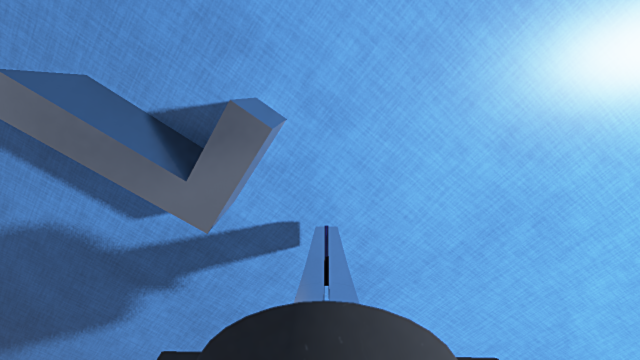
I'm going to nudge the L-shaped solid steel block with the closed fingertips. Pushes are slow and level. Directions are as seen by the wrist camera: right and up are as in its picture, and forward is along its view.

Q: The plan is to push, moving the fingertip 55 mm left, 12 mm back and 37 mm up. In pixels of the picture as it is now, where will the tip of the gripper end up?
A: (220, 173)

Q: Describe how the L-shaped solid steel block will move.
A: It slides along with almost no turn.
